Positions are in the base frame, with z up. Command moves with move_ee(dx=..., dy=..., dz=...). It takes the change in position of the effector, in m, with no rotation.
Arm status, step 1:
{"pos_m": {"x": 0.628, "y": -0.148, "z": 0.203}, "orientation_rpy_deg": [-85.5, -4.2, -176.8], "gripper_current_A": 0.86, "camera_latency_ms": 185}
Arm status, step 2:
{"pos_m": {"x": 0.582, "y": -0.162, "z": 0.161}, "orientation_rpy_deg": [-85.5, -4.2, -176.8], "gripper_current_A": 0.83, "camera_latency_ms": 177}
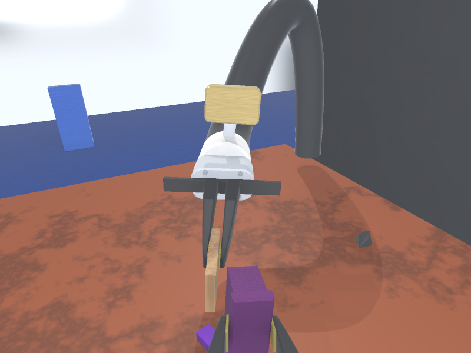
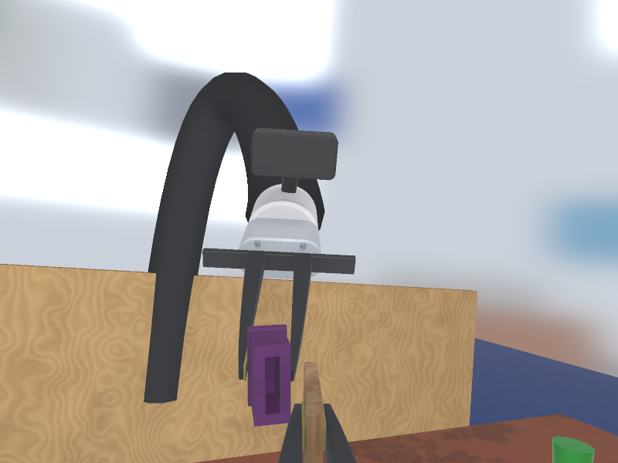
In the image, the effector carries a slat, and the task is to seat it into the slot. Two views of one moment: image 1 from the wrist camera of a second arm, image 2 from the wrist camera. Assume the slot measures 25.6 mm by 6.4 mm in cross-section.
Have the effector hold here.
move_ee(dx=0.000, dy=0.000, dz=0.000)
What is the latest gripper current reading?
0.83 A
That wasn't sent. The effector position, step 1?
{"x": 0.628, "y": -0.148, "z": 0.203}
